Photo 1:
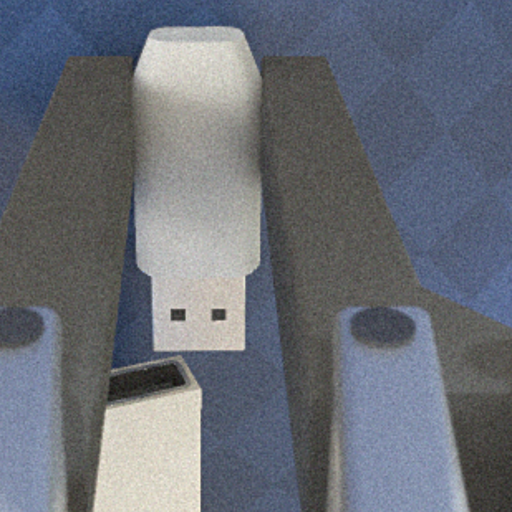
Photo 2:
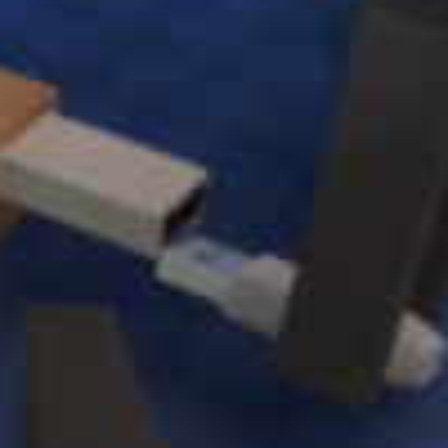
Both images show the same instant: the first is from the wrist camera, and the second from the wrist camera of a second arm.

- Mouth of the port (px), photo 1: (135, 383)
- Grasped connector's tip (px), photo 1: (198, 342)
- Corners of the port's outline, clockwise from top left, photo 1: (82, 382), (174, 362), (187, 384), (93, 405)
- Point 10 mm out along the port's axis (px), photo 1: (133, 319)
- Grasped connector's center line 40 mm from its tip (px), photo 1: (196, 58)
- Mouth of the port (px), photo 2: (183, 214)
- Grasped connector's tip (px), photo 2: (175, 255)
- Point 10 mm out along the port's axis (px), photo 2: (238, 236)
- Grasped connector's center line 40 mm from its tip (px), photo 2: (414, 356)
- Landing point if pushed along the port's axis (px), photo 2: (153, 246)
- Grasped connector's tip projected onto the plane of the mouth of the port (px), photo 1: (198, 367)
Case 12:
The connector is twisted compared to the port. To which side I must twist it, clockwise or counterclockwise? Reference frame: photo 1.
Counterclockwise
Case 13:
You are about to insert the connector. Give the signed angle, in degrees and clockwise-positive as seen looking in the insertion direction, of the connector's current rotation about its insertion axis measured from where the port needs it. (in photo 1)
+20.0°
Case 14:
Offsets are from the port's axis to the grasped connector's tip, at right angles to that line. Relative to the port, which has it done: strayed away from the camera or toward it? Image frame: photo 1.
away
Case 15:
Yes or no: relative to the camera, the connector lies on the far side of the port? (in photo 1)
Yes
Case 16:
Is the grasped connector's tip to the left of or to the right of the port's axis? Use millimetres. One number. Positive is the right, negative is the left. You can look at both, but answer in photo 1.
+8.5
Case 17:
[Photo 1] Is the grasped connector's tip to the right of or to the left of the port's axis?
Right
